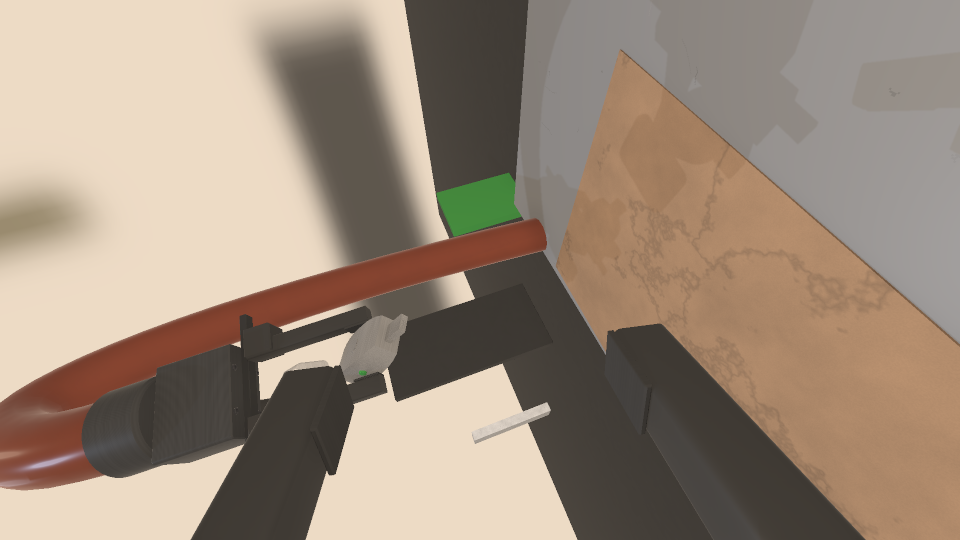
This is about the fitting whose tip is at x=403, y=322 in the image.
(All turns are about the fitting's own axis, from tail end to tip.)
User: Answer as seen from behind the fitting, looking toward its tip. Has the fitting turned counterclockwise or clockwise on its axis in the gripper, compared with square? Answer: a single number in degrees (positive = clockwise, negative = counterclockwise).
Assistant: -26
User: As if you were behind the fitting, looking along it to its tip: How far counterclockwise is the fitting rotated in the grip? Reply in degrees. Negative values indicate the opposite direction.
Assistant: 26
